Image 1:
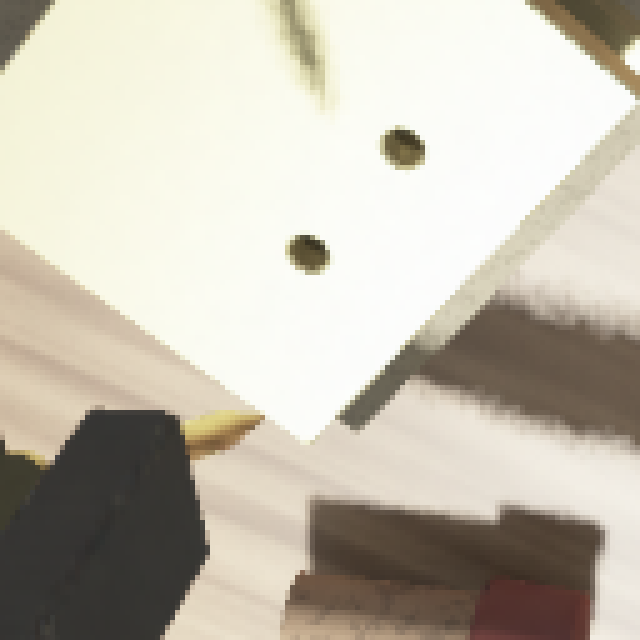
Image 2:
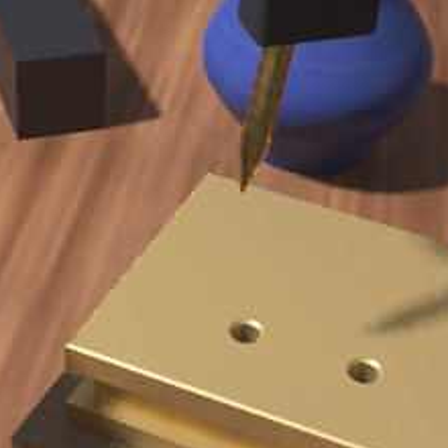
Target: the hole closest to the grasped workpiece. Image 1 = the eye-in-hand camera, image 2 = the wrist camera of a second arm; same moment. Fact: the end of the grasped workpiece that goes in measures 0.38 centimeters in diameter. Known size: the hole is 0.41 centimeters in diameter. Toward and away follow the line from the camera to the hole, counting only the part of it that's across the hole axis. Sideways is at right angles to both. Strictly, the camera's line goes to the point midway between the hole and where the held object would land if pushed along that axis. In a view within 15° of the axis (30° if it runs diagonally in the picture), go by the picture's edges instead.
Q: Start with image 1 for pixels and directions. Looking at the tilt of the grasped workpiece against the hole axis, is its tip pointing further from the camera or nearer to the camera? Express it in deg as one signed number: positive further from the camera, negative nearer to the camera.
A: +5

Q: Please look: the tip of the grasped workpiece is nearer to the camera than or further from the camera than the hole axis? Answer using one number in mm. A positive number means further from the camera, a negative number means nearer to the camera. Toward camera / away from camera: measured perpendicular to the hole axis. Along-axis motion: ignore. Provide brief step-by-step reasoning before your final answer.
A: Image 1: tip at (262, 416), hole at (308, 254)
Image 2: tip at (242, 192), hole at (246, 331)
Let g be the gap along the axis, d the offset away from image 1's camera, and s the offset to the right in image 1
s ≈ 4.2 mm
In image 1 it looks 15.6 mm out along the axis: 0.56 g + 0.83 d - 0.01 s = 15.6
In image 2 it looks 17.2 mm out along the axis: 0.76 g + 0.11 d - 0.64 s = 17.2
Solving: g = 26.0 mm, d = 1.3 mm
=> +1.3

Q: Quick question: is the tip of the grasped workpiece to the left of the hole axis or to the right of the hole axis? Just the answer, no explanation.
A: right

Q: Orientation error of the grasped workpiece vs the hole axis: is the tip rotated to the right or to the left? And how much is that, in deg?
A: 25° right
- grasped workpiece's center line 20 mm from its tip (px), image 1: (116, 467)
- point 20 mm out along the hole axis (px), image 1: (248, 351)
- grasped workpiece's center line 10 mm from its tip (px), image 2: (261, 115)
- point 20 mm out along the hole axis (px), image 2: (257, 214)
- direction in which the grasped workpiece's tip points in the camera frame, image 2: [-0.24, 0.96, 0.17]
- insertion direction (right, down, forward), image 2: [-0.05, 0.84, 0.55]
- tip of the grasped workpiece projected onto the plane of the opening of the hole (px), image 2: (228, 348)
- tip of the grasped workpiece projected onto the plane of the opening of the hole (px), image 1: (338, 284)

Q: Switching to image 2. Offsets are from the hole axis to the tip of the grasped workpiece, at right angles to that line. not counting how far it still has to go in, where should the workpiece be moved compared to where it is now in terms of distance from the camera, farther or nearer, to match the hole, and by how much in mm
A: farther, 3.8 mm

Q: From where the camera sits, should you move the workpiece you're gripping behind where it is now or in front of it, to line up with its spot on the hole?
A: Behind
